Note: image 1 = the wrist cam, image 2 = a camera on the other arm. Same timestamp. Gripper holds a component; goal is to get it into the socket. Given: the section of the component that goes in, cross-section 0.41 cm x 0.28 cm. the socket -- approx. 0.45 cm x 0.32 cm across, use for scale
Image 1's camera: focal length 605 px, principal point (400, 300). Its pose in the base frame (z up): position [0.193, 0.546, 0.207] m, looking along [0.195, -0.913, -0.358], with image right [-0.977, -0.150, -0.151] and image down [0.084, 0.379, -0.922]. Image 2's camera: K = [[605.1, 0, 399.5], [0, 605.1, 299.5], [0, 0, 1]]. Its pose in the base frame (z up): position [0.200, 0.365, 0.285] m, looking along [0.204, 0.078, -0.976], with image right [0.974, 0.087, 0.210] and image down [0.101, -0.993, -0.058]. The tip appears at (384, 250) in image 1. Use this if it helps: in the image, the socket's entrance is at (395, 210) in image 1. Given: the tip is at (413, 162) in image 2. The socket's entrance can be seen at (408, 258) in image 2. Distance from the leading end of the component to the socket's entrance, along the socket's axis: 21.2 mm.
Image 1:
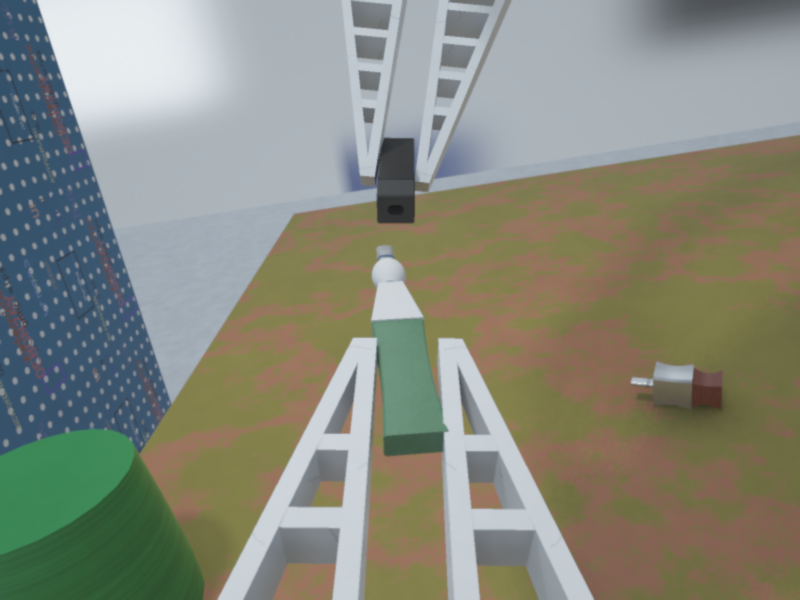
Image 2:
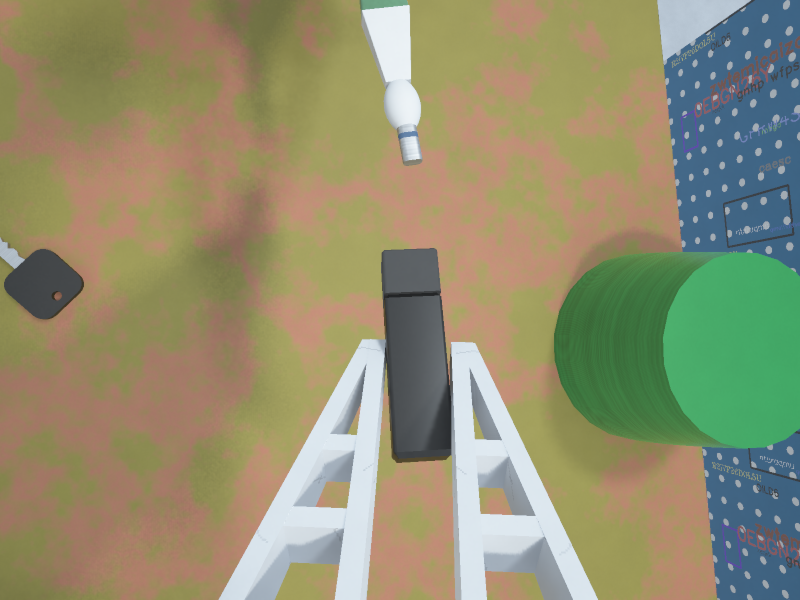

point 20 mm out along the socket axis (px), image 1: (394, 250)
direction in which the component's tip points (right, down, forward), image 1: [-0.10, -0.52, 0.85]
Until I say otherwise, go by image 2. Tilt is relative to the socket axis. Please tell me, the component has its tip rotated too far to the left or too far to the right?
Too far to the right.
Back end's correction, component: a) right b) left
a
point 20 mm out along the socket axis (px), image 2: (401, 170)
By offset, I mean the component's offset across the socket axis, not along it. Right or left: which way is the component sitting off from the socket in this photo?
right
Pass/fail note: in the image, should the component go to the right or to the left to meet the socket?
To the left
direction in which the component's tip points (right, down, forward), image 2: [0.17, 0.96, -0.22]
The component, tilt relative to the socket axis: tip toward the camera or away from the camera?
away
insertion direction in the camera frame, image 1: [0.01, -0.63, 0.78]
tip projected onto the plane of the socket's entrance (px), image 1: (387, 207)
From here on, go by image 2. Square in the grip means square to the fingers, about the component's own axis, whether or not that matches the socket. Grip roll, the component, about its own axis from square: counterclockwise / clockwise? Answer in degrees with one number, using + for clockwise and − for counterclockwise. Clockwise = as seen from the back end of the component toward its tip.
0
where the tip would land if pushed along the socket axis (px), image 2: (420, 255)
